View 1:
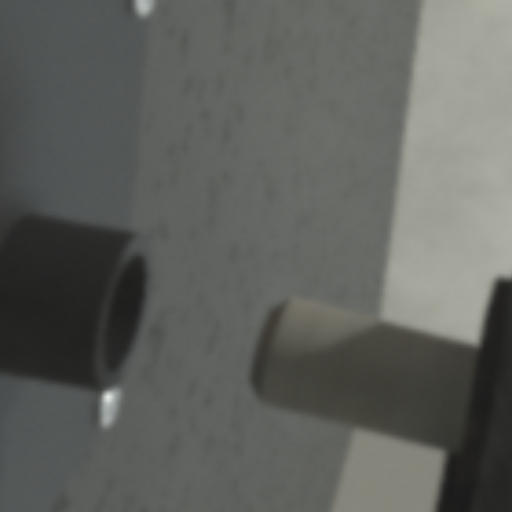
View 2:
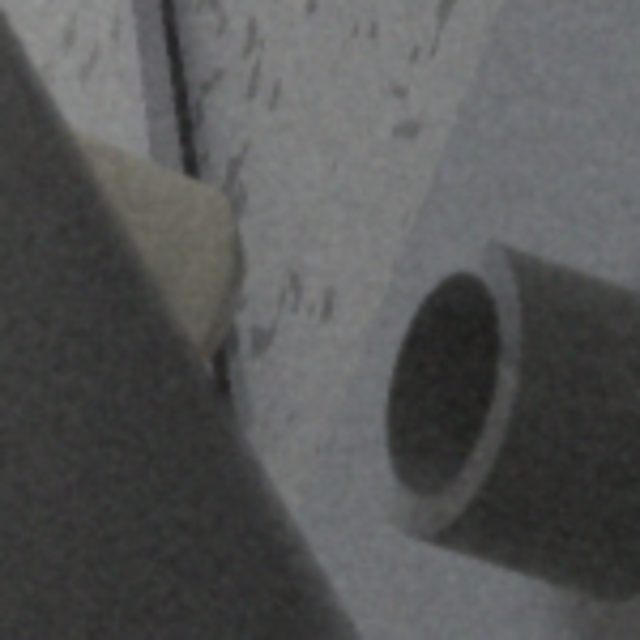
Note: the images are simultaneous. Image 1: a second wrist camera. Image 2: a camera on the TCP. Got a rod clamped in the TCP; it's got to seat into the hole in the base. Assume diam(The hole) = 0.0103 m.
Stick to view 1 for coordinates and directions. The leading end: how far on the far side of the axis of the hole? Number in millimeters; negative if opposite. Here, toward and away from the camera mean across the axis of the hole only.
-0.6
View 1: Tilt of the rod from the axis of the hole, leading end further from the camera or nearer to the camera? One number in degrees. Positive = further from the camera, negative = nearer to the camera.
-1
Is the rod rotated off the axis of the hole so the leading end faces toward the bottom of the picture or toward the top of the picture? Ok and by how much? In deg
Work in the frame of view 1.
up, 4°
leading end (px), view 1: (261, 345)
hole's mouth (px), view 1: (126, 312)
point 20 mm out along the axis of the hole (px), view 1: (359, 354)
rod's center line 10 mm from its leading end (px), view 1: (376, 375)
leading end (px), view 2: (208, 300)
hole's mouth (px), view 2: (441, 382)
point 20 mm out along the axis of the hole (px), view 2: (31, 242)
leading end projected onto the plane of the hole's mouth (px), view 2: (451, 384)
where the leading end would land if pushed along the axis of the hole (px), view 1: (122, 320)
